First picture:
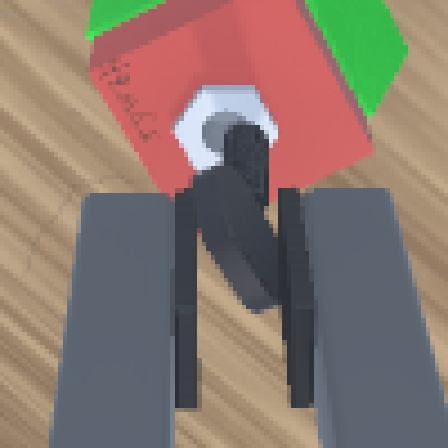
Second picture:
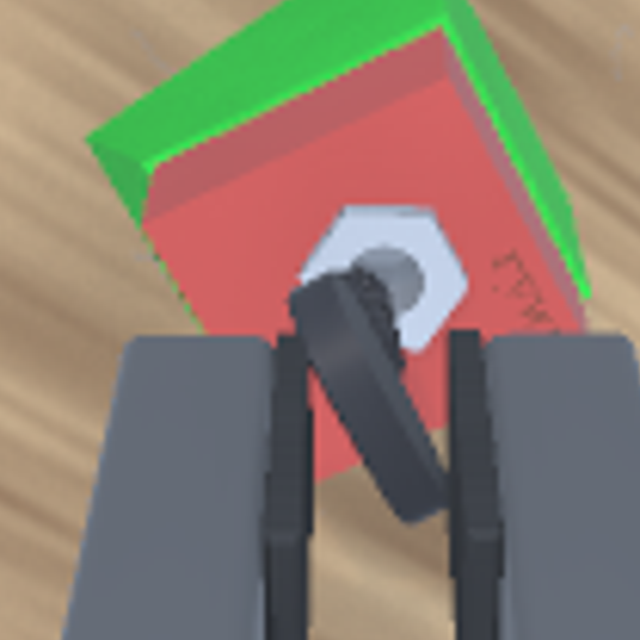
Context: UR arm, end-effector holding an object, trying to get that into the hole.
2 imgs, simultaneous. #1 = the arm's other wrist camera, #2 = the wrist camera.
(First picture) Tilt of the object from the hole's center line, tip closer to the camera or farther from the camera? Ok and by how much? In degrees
7.4 degrees closer
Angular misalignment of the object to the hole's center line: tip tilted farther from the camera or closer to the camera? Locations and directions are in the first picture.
closer
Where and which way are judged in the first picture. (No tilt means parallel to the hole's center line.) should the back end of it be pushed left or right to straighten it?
right
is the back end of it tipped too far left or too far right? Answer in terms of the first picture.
left
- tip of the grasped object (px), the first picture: [246, 140]
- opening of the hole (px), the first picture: [226, 133]
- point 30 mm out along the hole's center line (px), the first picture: [232, 250]
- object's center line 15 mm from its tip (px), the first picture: [242, 210]
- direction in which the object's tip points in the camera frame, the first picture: [0.07, -0.40, 0.92]
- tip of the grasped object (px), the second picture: [353, 302]
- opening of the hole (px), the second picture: [384, 283]
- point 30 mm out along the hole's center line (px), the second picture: [389, 482]
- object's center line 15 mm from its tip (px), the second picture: [366, 371]
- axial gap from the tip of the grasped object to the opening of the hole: 2.9 mm
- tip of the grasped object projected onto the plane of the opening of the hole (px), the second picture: [353, 286]
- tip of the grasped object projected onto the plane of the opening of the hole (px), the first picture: [245, 131]
